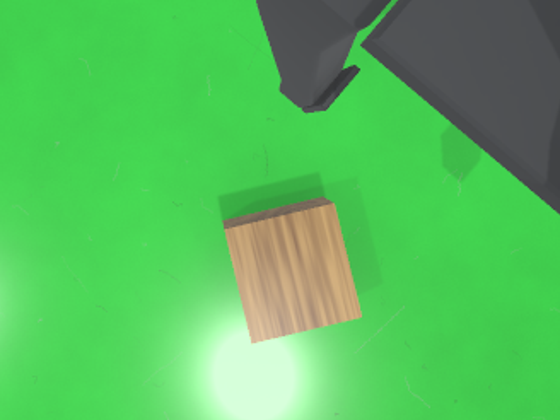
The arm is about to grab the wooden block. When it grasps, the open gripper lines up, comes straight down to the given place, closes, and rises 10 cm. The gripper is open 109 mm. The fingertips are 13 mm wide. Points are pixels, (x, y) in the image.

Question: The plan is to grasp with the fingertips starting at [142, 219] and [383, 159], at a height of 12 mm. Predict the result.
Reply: The fingers miss it, and close on air.
